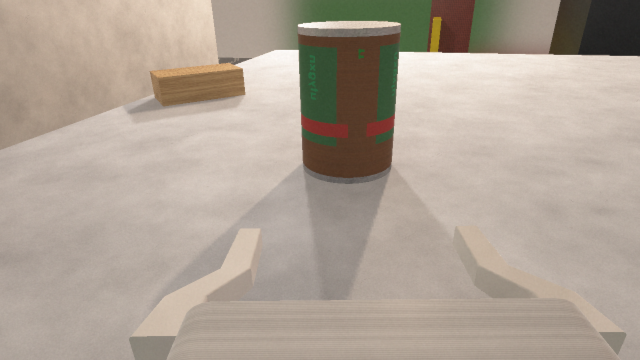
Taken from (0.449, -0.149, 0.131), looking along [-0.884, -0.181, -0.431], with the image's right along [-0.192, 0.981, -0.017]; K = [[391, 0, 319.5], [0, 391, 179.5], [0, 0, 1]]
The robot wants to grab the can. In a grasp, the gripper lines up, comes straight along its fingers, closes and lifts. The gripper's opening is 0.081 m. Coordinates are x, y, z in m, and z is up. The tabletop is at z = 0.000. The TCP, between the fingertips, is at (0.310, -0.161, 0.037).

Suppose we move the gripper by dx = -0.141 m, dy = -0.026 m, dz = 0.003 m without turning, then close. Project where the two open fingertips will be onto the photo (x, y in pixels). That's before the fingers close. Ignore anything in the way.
(289, 127) and (397, 125)

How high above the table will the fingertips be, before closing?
0.040 m

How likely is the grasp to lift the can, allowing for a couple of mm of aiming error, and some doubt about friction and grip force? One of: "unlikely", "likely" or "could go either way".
unlikely

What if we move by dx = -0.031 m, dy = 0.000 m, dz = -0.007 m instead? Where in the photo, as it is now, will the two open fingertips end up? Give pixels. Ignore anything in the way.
(282, 214) and (445, 212)

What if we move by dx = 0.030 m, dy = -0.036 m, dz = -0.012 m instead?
(150, 297) and (360, 295)

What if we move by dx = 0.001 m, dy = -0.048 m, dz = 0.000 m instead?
(157, 229) and (340, 227)
